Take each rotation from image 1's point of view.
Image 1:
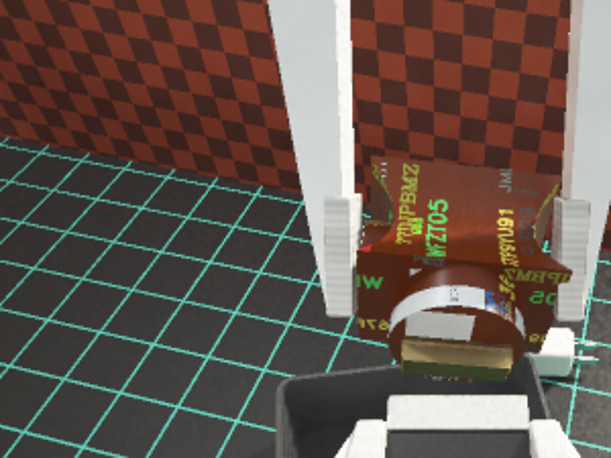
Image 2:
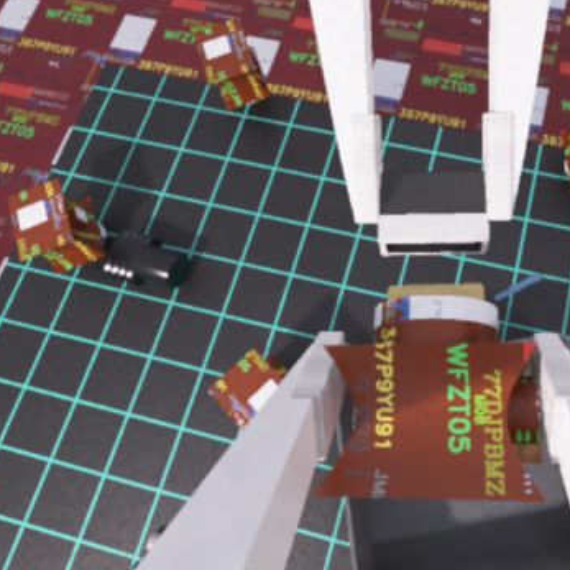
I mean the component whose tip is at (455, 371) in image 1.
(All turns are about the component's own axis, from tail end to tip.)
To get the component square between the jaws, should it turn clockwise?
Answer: no
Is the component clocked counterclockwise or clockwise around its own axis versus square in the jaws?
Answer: clockwise
